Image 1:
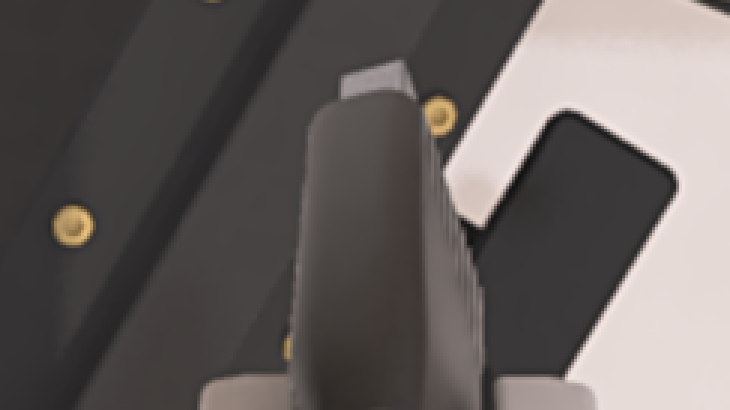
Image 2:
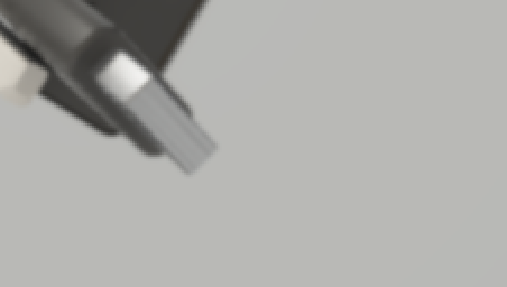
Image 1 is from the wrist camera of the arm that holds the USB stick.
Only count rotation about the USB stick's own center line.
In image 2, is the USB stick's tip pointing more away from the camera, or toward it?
toward

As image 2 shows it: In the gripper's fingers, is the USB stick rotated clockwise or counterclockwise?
clockwise
